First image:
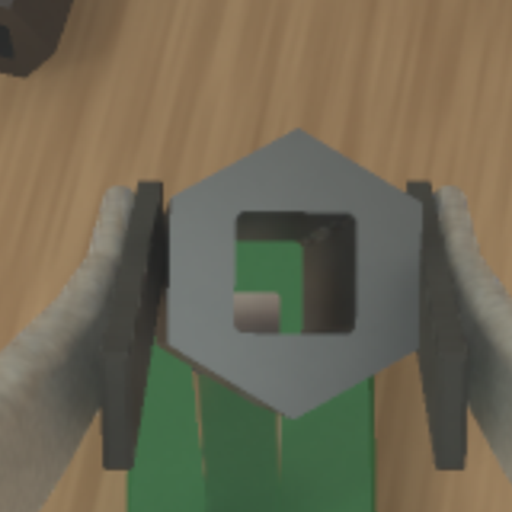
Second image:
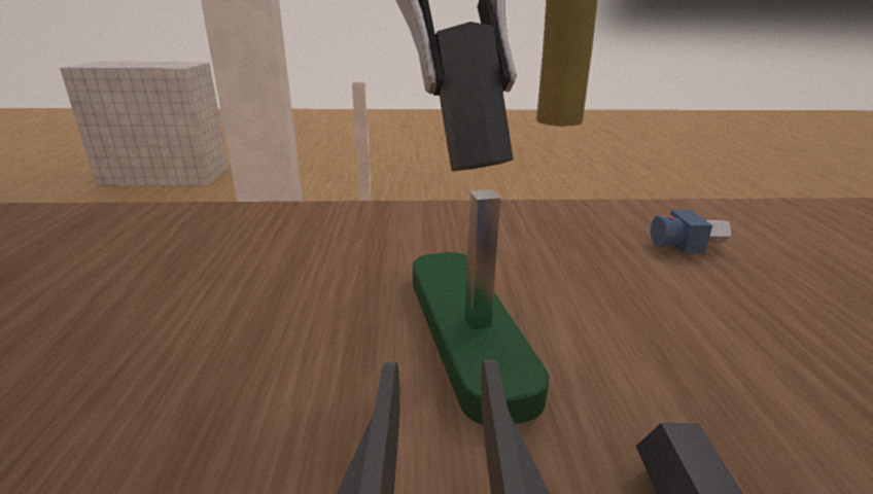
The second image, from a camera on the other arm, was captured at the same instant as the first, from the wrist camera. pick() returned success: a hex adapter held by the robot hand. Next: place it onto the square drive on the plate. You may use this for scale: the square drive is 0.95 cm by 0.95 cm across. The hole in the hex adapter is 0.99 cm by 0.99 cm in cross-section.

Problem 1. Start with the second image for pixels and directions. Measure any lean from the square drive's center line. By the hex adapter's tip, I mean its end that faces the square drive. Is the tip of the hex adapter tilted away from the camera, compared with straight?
No

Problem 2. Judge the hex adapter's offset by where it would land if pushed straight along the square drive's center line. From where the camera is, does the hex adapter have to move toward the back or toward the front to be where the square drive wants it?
back

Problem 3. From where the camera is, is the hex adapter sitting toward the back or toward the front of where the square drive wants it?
front

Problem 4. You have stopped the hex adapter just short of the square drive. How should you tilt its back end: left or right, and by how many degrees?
Right, 12°

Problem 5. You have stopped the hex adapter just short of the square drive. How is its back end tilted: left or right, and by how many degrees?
Left, 12°

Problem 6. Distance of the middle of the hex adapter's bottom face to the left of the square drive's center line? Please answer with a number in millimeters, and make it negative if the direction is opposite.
+1.9

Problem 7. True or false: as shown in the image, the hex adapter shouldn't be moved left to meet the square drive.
True

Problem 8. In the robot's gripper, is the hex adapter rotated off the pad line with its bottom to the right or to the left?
right
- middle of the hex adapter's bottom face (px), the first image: (254, 288)
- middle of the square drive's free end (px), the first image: (236, 333)
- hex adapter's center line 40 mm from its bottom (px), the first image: (287, 276)
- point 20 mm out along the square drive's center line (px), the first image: (232, 254)
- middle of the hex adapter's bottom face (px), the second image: (481, 166)
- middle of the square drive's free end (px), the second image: (485, 194)
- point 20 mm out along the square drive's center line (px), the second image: (488, 142)
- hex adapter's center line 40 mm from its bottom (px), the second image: (464, 55)
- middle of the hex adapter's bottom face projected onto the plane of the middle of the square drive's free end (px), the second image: (480, 195)
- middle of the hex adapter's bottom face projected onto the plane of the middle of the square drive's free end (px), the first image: (256, 332)
